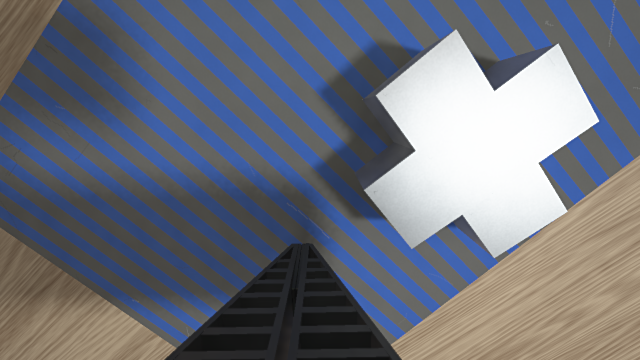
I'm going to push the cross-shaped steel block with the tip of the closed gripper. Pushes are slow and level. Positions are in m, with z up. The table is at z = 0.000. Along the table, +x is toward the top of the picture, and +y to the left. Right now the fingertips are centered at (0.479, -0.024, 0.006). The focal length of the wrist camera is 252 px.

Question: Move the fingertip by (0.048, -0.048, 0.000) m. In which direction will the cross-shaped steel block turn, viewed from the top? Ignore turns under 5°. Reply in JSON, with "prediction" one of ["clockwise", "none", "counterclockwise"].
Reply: {"prediction": "clockwise"}

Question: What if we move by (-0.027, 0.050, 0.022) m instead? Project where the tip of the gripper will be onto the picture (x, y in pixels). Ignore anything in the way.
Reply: (178, 342)

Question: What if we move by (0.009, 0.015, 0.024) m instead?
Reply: (255, 268)

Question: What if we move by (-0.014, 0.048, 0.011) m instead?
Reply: (192, 297)
